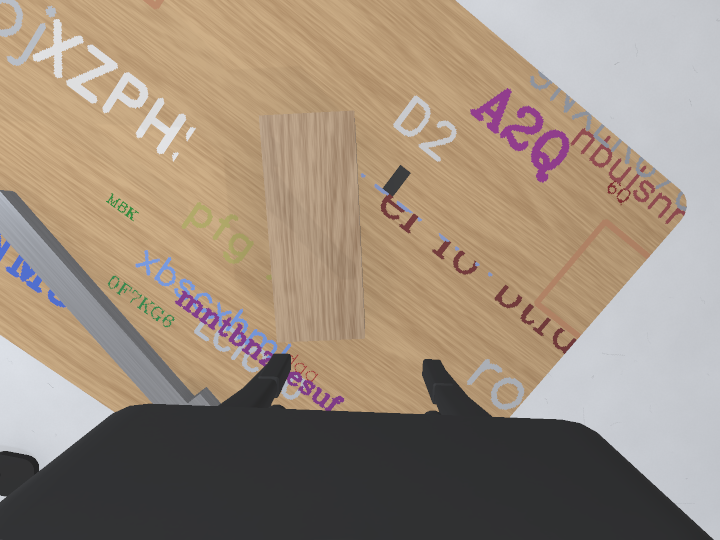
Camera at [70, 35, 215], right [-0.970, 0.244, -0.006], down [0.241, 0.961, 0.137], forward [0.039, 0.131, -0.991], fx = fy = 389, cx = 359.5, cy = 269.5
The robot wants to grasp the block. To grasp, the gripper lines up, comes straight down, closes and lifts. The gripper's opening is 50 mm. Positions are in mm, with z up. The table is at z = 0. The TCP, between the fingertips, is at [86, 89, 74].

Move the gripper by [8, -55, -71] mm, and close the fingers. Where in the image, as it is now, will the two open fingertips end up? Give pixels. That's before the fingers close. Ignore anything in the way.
[274, 223] and [365, 226]

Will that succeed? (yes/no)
yes
